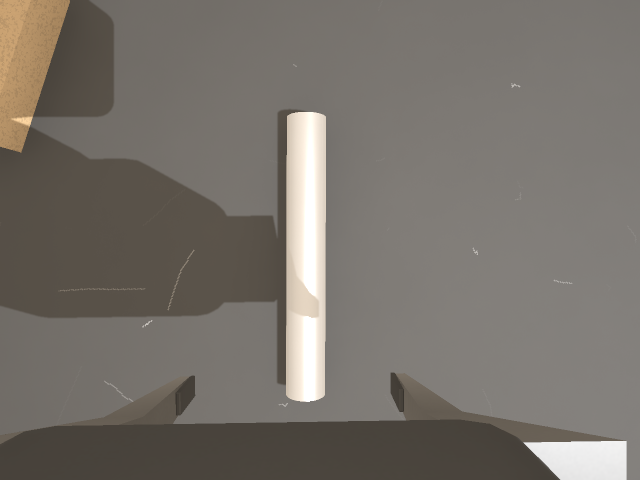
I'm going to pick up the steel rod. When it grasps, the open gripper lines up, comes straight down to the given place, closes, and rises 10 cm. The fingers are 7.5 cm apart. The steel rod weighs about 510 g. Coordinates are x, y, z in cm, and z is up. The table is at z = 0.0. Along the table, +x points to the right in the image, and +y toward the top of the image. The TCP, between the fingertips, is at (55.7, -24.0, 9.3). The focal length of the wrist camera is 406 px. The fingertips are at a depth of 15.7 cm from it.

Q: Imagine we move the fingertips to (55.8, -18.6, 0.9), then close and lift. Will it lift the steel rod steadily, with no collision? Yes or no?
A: Yes
